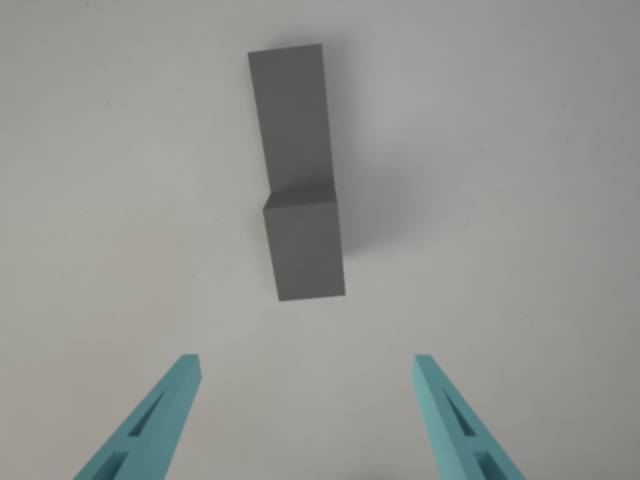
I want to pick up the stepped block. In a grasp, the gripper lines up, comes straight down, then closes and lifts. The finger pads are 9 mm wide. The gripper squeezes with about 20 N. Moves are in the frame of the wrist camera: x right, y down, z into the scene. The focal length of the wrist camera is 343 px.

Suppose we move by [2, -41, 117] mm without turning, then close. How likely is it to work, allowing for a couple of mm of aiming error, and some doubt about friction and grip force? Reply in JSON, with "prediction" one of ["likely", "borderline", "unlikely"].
{"prediction": "likely"}

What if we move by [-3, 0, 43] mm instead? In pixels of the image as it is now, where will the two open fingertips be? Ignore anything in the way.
[230, 327] and [378, 328]

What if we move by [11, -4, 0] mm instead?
[239, 351] and [452, 351]

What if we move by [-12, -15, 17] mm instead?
[180, 303] and [362, 303]

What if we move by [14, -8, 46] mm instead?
[271, 306] and [416, 307]
